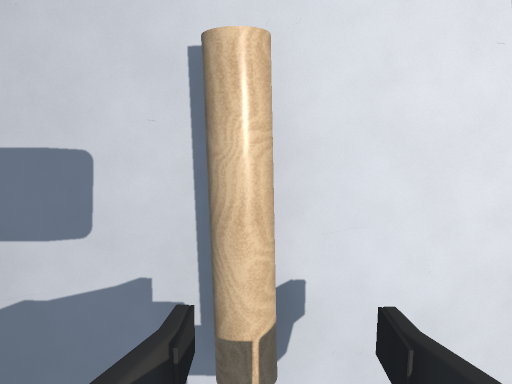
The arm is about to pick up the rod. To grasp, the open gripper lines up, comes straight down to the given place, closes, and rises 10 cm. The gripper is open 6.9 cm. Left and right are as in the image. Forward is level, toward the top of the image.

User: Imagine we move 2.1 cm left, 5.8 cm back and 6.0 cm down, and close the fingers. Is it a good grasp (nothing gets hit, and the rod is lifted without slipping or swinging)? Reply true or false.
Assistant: true
